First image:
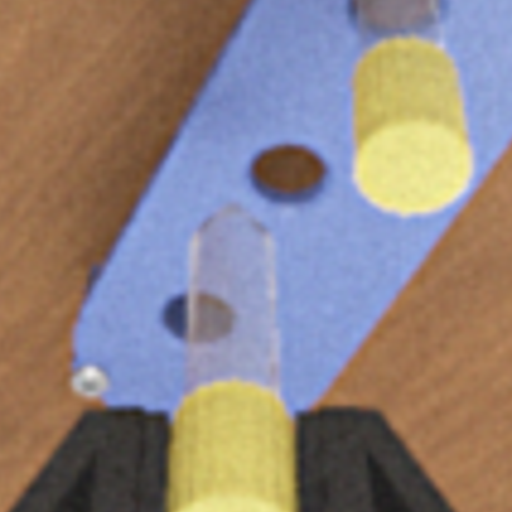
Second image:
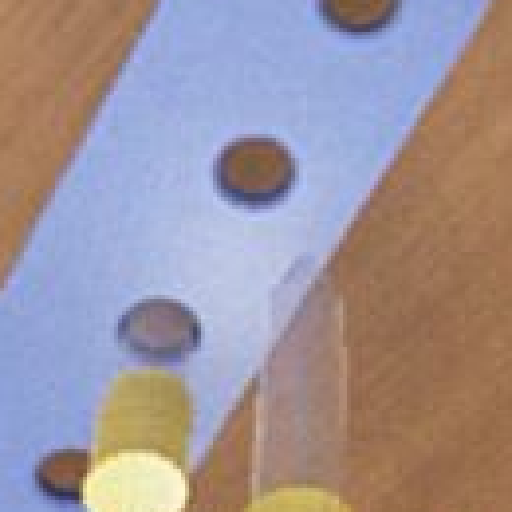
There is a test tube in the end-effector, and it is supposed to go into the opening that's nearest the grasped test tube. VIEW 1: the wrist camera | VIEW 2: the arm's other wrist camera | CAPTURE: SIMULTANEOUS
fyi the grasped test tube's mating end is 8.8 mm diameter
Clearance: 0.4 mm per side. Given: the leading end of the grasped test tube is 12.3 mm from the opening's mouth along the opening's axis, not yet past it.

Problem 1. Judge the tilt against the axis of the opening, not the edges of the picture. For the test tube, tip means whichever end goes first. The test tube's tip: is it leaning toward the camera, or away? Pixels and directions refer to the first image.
away
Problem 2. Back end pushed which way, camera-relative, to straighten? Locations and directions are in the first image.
Away from the camera.
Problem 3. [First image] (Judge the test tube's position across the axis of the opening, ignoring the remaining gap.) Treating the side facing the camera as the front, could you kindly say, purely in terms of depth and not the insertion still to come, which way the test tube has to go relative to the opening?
Toward the back
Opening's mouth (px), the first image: [288, 179]
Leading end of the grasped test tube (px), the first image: [232, 209]
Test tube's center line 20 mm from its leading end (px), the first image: [232, 314]
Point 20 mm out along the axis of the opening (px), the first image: [287, 291]
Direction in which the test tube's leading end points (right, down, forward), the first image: [0.00, -0.51, 0.86]
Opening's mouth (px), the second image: [255, 173]
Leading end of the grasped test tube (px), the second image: [305, 261]
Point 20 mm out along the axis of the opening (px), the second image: [253, 259]
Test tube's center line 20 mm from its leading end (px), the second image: [301, 387]
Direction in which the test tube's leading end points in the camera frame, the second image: [-0.08, -0.48, 0.87]
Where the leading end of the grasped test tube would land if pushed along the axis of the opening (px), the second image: [303, 209]
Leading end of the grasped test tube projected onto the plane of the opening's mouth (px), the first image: [235, 144]
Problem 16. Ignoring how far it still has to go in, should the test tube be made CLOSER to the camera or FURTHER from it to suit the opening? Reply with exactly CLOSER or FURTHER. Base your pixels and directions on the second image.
CLOSER
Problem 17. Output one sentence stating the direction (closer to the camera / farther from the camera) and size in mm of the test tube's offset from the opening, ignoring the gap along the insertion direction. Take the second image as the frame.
The test tube is 5.5 mm farther from the camera.
